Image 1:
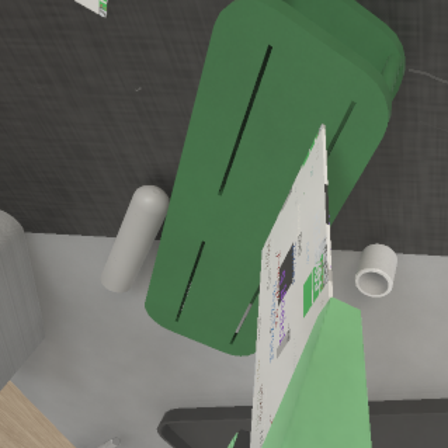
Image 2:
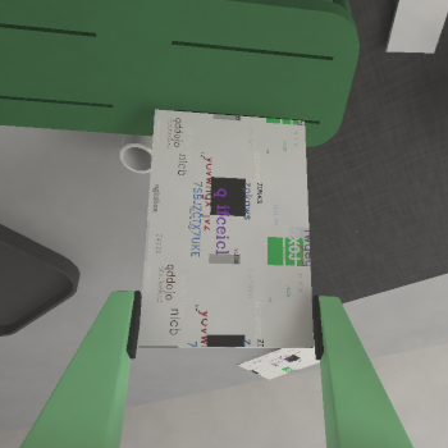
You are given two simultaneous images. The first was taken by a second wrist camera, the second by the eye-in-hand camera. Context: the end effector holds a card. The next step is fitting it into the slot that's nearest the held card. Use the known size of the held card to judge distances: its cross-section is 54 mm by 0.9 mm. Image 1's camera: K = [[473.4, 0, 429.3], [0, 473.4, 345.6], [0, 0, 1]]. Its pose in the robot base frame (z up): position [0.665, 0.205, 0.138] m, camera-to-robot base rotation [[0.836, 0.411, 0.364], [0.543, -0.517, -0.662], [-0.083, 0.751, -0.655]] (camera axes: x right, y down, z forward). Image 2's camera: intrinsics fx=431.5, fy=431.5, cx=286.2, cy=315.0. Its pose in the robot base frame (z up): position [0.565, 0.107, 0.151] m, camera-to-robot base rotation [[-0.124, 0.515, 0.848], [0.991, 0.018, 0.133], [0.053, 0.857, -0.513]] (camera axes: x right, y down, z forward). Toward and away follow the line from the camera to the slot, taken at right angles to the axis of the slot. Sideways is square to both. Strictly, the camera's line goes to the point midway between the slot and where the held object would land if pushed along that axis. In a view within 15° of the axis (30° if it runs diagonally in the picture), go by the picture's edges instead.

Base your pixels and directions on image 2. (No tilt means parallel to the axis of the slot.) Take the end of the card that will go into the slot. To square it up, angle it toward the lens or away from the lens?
Away from the lens

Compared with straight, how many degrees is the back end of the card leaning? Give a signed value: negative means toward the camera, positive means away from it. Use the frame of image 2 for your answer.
+16°

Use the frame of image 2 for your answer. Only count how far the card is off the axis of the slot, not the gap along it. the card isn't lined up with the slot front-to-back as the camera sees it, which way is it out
forward, toward the camera

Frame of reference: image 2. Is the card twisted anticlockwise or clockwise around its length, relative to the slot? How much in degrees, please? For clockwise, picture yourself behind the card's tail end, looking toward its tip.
0°
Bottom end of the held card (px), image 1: (289, 194)
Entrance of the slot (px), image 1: (317, 174)
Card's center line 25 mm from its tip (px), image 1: (288, 251)
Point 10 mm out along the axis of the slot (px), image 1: (309, 191)
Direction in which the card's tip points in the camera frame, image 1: [-0.15, -0.83, 0.54]
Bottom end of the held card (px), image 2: (231, 115)
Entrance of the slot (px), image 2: (250, 117)
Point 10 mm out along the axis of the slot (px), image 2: (250, 133)
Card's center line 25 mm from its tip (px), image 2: (230, 175)
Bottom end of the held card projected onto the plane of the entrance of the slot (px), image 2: (231, 104)
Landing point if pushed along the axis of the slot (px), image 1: (295, 183)

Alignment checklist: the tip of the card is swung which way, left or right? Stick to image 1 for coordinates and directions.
left

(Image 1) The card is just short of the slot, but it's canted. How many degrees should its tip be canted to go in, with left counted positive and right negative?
-16°
